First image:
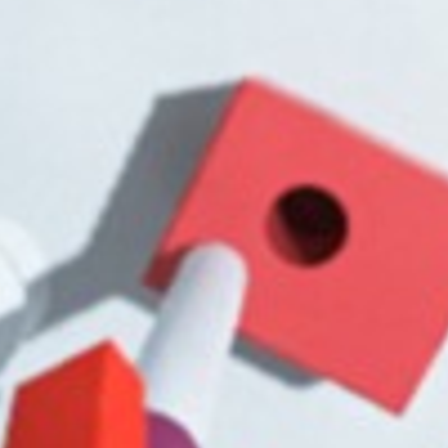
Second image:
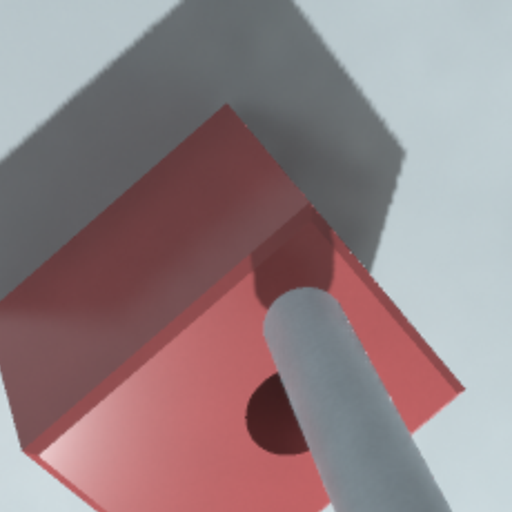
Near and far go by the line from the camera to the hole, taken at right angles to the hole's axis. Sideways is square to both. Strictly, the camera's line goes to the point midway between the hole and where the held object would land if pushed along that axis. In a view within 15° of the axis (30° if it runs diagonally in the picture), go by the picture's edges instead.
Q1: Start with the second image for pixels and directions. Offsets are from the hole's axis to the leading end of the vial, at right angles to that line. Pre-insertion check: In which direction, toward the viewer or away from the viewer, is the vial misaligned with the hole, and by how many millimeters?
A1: Toward the viewer, 16.1 mm

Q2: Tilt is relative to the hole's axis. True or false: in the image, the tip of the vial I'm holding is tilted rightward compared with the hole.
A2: True

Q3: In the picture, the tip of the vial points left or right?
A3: right

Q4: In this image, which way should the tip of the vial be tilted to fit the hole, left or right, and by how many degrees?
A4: Left, 4 degrees

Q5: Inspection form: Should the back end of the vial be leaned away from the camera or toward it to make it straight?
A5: The back end should be leaned 4° away from the camera.

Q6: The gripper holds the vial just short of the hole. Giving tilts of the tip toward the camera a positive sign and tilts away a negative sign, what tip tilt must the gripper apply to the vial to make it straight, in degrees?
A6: +4°

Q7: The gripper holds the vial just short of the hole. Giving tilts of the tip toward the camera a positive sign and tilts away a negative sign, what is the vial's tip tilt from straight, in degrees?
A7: -4°
